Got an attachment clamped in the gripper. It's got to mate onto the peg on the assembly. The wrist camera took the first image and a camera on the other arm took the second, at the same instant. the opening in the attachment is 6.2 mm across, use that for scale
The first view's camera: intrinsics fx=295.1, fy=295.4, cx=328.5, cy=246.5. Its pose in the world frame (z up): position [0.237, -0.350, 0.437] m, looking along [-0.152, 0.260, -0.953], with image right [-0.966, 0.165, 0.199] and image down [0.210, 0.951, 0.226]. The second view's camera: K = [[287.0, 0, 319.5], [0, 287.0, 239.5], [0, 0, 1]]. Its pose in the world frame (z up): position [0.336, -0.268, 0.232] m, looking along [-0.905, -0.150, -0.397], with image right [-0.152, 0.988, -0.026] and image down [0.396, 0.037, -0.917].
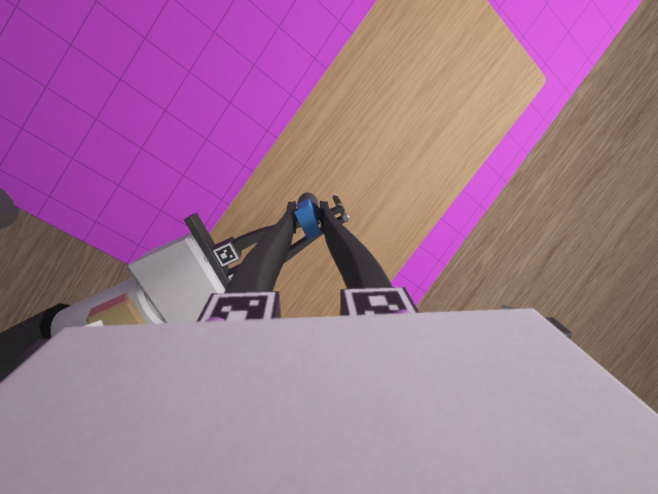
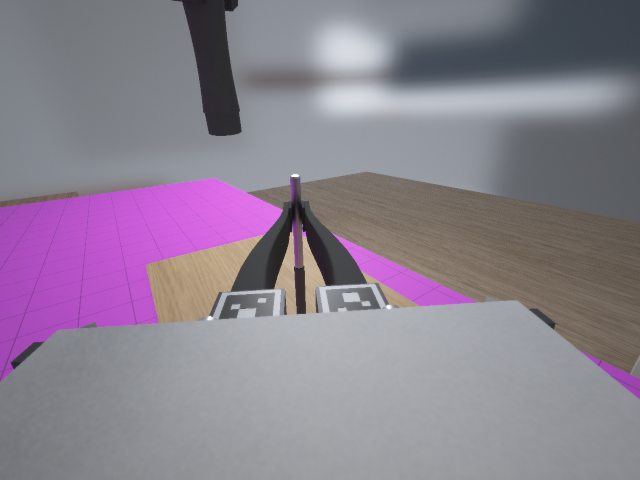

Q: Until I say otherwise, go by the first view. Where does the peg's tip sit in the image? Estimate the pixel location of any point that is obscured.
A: (346, 218)
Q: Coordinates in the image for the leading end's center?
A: (307, 202)
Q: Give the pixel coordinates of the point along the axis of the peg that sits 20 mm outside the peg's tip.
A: (348, 223)
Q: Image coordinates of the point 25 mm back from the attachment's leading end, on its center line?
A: (308, 207)
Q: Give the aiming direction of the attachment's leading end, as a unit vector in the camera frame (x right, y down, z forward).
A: [-0.07, -0.29, 0.95]
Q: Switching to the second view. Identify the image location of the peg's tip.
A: (295, 175)
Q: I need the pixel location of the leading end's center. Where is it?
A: (225, 132)
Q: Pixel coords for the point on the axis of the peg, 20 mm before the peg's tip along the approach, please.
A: (293, 137)
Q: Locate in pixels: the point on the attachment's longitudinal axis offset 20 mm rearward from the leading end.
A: (216, 78)
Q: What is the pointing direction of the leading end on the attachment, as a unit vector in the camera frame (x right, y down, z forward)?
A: [0.00, 0.85, 0.52]
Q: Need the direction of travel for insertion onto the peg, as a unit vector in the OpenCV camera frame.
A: [0.00, 0.84, 0.54]
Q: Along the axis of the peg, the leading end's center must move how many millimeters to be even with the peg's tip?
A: 27.6 mm
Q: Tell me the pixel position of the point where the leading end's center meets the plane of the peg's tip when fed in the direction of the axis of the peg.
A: (235, 193)
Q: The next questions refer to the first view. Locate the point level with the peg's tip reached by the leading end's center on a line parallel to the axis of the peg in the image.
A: (308, 196)
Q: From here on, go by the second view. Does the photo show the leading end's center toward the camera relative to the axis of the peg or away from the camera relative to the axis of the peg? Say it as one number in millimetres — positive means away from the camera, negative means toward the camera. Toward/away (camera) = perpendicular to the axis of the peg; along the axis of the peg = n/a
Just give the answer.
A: -18.2
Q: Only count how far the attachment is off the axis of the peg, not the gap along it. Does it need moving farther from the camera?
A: Yes.
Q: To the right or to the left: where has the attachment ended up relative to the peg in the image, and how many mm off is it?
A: To the left, 30.6 mm
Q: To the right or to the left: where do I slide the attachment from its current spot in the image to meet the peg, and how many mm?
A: To the right, 30.6 mm
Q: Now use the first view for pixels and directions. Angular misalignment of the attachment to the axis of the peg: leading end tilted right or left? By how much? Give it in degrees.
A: left, 1°
